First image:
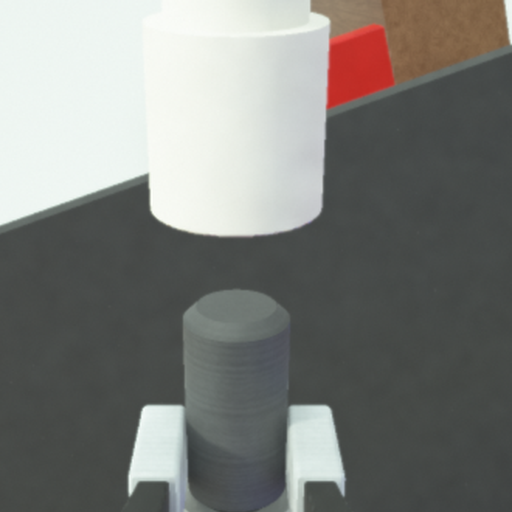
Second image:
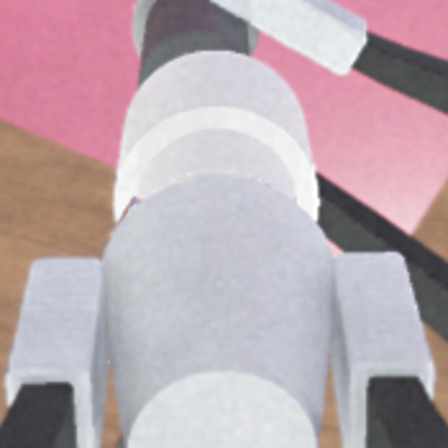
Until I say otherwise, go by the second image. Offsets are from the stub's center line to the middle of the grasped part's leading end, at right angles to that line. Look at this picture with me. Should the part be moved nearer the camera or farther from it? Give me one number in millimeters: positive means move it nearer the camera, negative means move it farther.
+1.4 mm
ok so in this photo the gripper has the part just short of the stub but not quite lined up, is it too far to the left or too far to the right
too far to the right
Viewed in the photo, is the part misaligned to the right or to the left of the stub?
Right
